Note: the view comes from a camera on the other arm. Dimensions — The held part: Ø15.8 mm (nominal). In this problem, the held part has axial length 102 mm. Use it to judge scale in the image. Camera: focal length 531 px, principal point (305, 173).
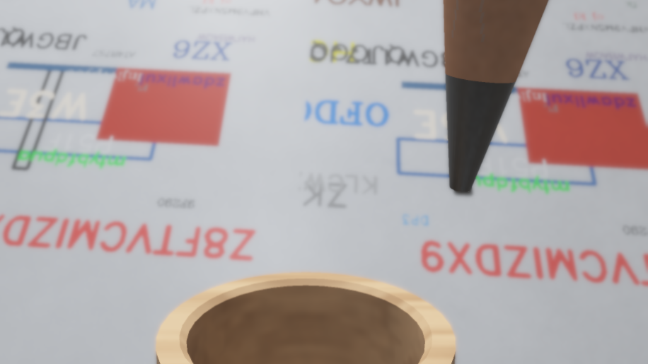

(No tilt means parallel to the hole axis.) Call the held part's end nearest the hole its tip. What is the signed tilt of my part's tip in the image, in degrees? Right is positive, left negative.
-5°
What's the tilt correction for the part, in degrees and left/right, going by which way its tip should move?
5° right
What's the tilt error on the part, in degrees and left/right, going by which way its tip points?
5° left
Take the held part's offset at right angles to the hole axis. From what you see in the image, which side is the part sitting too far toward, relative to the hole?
The right
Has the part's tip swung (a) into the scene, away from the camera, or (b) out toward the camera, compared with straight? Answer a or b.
a
